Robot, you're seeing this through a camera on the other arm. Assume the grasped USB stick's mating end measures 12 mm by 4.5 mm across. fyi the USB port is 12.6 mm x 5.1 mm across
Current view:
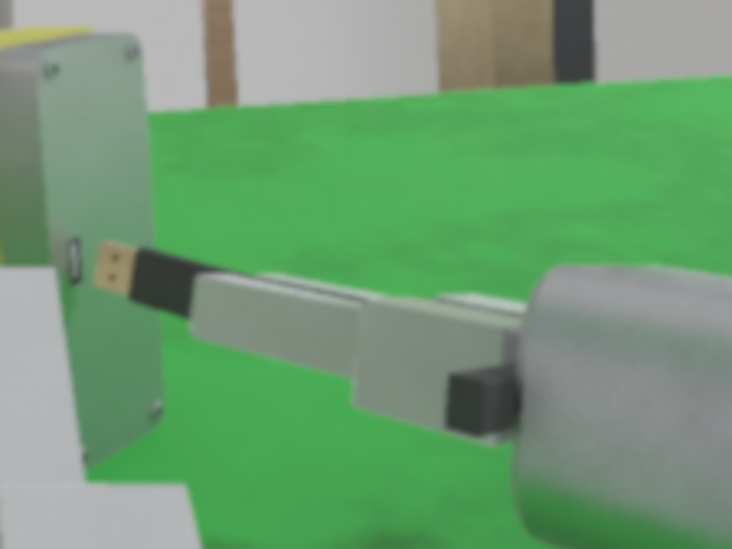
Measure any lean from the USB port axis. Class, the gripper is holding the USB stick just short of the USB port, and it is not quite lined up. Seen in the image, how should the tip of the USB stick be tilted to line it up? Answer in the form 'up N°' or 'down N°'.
down 3.5°
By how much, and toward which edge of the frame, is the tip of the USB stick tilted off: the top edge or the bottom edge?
3.5° toward the top edge
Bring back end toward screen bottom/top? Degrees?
Toward screen top, 3.5°
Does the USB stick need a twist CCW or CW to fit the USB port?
It needs a 15.8° twist CCW.
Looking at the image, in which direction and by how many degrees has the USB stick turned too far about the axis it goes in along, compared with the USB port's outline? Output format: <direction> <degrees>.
clockwise 15.8
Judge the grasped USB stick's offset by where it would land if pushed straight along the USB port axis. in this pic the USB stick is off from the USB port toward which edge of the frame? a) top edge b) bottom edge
a
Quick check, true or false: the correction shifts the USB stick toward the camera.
True
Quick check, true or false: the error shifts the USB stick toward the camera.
False
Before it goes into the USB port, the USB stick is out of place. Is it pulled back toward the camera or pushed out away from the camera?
Pushed out
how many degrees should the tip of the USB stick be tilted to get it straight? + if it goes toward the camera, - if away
-5.2°
